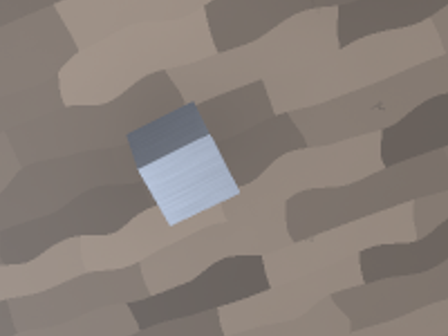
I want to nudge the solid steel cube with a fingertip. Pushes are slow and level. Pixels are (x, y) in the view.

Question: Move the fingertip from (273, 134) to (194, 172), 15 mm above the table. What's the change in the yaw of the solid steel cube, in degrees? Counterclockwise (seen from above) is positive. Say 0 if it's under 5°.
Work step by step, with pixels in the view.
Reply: In the view, it goes mostly left.
The center of mass is at (181, 163).
The push's line passes below the center of mass.
Pushing left, below the center of mass, turns it clockwise.
Answer: -31
